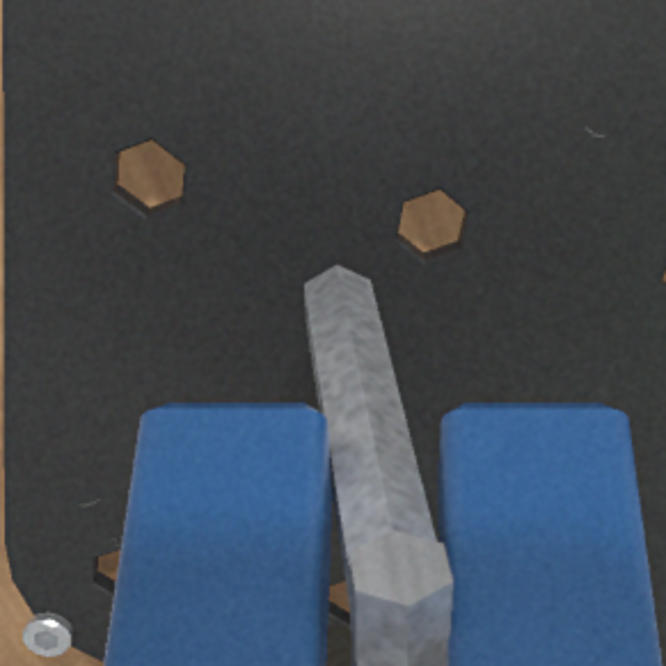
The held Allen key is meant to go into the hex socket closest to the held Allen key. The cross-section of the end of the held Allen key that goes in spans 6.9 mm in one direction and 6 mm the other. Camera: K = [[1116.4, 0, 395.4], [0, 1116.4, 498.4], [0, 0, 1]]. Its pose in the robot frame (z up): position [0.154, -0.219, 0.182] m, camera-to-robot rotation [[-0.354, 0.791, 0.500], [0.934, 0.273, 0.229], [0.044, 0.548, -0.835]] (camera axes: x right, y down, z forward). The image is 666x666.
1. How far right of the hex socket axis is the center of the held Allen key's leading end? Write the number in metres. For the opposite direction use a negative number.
-0.0098
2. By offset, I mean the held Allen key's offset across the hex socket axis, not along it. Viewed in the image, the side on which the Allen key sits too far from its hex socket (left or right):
Left
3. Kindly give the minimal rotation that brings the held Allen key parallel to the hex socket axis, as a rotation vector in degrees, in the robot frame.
[7, -4, 0]
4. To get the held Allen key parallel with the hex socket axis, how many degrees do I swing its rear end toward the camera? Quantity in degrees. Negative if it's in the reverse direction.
7
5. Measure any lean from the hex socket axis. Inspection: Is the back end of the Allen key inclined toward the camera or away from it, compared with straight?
The back end is inclined 7° away from the camera.
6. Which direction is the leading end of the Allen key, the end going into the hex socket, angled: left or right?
left
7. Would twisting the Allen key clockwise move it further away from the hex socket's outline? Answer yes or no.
No
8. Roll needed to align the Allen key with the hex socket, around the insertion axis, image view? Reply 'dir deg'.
cw 11
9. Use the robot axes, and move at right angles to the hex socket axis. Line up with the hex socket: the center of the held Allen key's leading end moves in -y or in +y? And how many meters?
+y, 0.0088 m
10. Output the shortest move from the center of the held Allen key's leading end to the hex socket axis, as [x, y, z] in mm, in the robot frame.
[-4.4, 8.8, 0.0]
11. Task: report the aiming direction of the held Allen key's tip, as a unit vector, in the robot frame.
[-0.07, -0.13, -0.99]
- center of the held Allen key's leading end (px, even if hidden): [337, 297]
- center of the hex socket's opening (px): [432, 227]
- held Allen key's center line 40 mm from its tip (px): [399, 607]
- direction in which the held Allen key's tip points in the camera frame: [-0.14, -0.63, 0.76]
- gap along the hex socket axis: 0.0153 m
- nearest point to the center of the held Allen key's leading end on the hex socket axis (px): [444, 285]
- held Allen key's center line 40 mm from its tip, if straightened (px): [337, 557]
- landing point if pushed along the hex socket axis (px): [337, 237]
